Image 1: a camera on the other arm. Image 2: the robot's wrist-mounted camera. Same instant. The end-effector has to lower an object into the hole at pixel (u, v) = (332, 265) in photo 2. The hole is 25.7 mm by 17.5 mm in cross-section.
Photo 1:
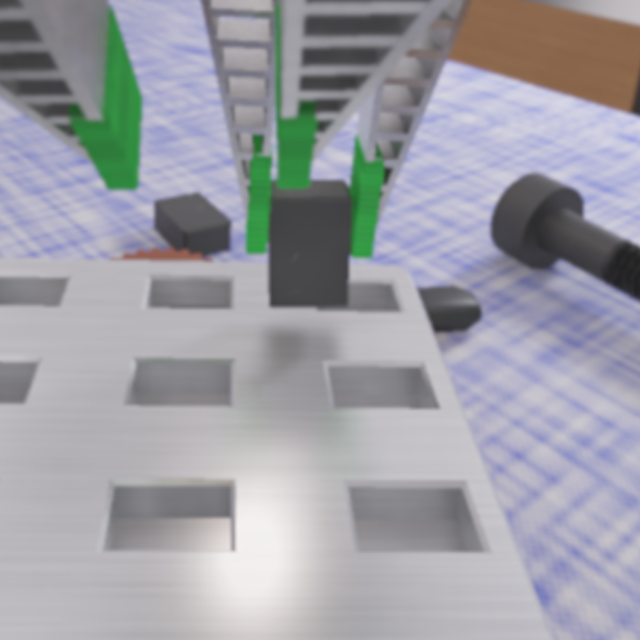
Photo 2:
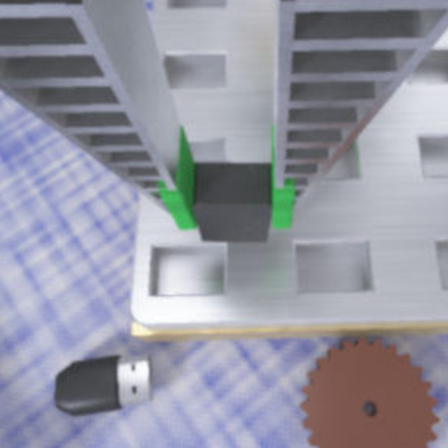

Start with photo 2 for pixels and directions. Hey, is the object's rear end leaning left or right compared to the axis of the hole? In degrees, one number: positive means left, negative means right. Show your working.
Tip at [234, 223]
30 mm back along its center line: [233, 189]
If it were straight, that would be at [228, 187]
The difference has a component of 4.8 px right
At about 3.42 px/mm, that's 4.8 / 3.42 = 1.4 mm
Its rear end leans asin(1.4 / 30) = 3° that way, so its tip points left
Answer: -3

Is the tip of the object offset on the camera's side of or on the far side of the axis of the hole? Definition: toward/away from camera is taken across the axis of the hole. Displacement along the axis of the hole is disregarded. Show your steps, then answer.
Photo 2: tip at [234, 223], hole at [332, 265]
Photo 1: tip at [306, 296], hole at [189, 291]
Let g be the gap along the axis, d the offset away from photo 2's camera, and s the offset to the right in photo 2
s ≈ -36.4 mm
In photo 2 it looks -3.5 mm out along the axis: 0.3 g + 0.89 d + 0.35 s = -3.5
In photo 1 it looks -1.7 mm out along the axis: 0.85 g - 0.52 d + 0.11 s = -1.7
Solving: g = 7.5 mm, d = 7.8 mm
Answer: far side
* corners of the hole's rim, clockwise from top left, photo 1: [150, 276], [231, 277], [231, 307], [145, 306]
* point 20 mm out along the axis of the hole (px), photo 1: [190, 233]
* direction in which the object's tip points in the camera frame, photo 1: [0.00, 0.93, 0.37]
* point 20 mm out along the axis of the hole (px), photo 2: [341, 248]
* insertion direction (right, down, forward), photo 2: [0.00, 0.36, 0.93]
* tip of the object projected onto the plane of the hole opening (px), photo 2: [236, 230]
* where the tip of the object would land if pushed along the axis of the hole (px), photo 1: [305, 319]

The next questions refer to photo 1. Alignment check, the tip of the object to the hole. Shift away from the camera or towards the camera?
away

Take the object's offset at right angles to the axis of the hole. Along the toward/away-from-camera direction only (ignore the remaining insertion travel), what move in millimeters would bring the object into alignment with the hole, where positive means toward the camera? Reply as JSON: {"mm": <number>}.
{"mm": -12.7}
